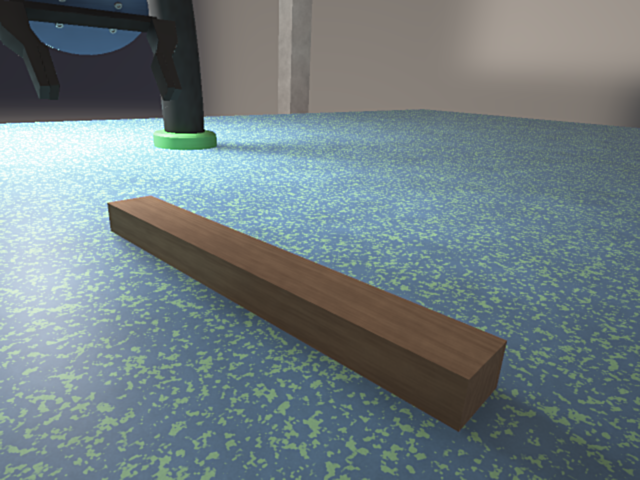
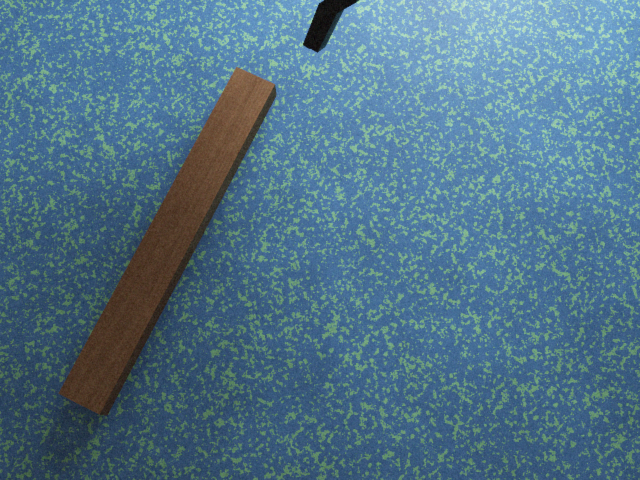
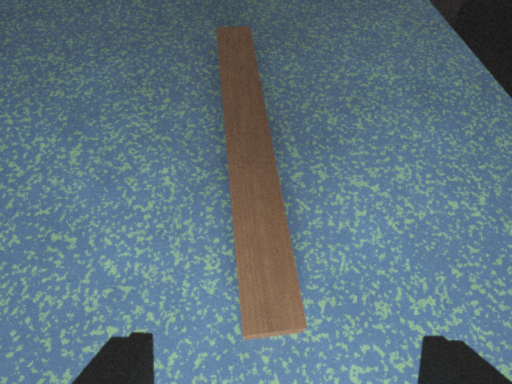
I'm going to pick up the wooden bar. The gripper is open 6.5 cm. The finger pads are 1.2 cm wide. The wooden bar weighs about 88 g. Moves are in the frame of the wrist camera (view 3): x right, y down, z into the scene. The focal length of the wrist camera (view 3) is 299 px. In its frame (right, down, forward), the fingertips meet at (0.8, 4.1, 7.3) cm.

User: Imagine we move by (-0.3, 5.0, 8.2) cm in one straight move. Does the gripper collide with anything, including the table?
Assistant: Yes

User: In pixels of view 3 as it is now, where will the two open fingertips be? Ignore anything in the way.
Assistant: (203, 367) and (328, 368)

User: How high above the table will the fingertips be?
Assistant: -1.0 cm

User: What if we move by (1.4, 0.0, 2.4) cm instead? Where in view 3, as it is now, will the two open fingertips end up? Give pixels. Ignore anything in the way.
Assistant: (224, 318) and (423, 320)

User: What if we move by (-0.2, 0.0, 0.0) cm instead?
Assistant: (145, 360) and (409, 363)

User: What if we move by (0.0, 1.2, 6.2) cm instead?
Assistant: (201, 308) and (345, 310)

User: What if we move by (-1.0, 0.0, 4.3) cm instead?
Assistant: (167, 297) and (334, 299)

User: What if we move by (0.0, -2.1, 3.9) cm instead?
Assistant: (190, 243) and (362, 246)

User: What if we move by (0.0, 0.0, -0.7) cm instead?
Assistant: (143, 378) and (436, 380)
